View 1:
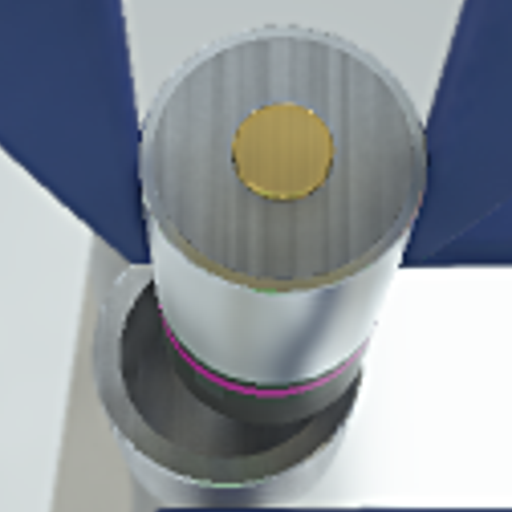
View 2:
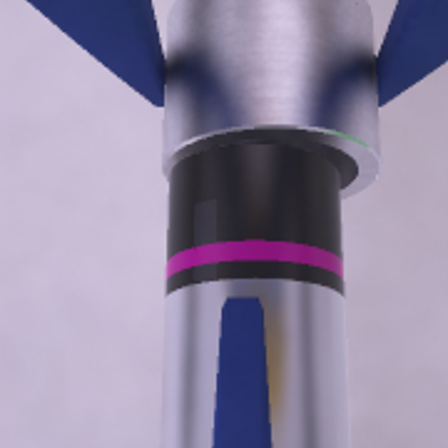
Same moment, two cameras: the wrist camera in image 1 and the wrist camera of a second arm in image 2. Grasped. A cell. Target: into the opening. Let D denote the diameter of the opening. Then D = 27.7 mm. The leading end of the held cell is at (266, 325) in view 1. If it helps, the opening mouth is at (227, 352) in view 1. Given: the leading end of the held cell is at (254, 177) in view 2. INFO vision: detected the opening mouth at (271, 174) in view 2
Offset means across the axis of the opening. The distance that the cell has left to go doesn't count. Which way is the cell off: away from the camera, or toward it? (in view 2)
toward
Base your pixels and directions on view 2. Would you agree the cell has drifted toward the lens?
Yes
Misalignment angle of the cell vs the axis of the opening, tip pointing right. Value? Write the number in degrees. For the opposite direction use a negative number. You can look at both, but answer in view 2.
0
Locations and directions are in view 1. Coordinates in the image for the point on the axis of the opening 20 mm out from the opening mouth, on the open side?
(225, 302)
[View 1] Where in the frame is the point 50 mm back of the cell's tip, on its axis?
(282, 155)
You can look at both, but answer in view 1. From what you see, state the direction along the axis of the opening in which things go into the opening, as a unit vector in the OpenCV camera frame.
[0.03, 0.23, 0.97]
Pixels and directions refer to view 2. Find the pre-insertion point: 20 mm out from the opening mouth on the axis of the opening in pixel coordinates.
(272, 296)
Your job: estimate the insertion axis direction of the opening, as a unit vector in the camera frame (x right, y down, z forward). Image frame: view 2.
[0.00, -0.94, 0.33]
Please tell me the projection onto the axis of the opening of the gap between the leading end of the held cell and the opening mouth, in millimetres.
3 mm
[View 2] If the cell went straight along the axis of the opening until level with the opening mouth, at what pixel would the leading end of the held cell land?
(254, 162)
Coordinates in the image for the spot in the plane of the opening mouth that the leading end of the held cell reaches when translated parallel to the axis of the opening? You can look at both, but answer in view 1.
(265, 331)
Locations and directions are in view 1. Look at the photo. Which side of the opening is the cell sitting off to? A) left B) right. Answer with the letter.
B
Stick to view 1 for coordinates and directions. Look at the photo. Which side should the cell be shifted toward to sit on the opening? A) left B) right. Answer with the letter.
A
